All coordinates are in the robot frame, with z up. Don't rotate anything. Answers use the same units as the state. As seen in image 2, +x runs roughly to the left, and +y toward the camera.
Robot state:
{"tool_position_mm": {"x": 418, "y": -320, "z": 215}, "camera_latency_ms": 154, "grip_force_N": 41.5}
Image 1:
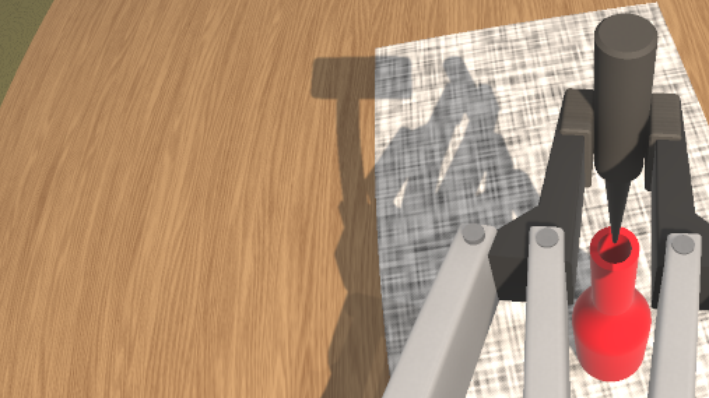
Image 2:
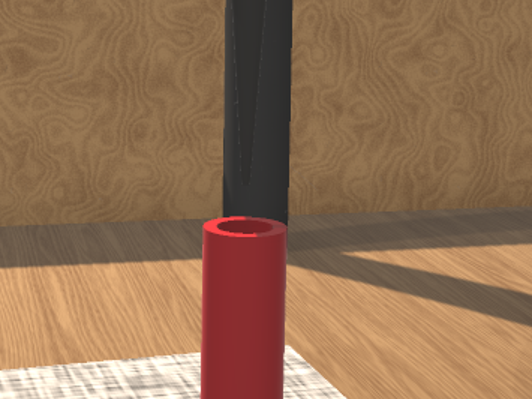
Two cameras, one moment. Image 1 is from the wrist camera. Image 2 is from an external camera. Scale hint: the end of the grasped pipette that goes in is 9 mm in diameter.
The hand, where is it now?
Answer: {"x": 418, "y": -320, "z": 215}
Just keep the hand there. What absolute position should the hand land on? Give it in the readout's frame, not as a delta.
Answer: {"x": 418, "y": -320, "z": 215}
